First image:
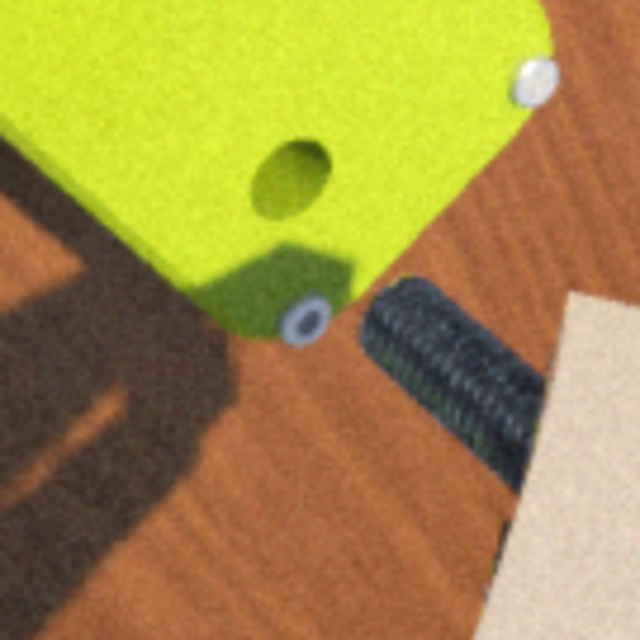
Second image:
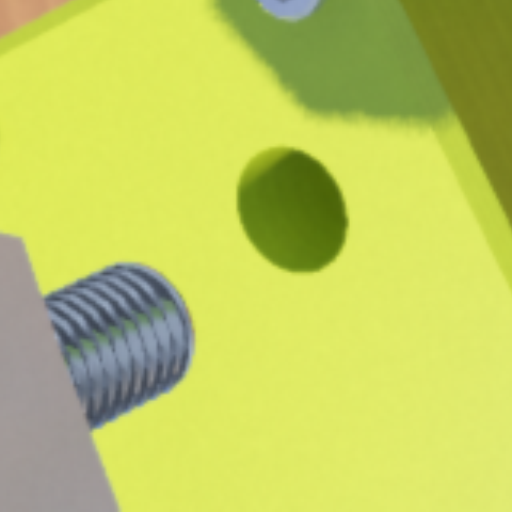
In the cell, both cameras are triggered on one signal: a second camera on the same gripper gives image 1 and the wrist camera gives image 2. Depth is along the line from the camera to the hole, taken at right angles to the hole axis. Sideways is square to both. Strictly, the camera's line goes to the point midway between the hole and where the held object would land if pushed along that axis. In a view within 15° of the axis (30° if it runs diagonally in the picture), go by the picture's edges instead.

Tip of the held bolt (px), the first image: (395, 315)
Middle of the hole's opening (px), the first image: (291, 179)
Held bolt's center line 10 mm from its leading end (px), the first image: (470, 381)
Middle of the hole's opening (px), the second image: (291, 210)
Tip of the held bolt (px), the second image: (143, 325)
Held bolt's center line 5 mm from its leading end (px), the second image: (92, 350)
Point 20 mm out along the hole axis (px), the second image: (117, 293)
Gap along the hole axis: 21.8 mm
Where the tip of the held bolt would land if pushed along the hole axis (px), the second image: (332, 230)
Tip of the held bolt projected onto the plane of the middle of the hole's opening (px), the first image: (261, 185)

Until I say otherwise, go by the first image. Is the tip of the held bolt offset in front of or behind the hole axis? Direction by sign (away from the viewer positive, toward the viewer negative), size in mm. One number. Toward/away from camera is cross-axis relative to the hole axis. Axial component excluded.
-2.2

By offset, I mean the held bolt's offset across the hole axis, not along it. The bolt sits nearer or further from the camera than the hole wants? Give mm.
Nearer, 2.2 mm.

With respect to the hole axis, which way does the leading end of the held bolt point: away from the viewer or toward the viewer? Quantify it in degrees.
0 degrees

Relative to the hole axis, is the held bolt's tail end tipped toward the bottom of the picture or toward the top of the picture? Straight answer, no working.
Up

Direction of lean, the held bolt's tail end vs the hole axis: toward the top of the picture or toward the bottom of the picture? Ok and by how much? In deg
2 degrees up

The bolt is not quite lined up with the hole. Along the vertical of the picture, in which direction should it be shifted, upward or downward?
Upward

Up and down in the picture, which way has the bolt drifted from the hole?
Down

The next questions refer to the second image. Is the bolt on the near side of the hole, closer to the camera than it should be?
Yes

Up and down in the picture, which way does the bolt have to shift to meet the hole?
Up
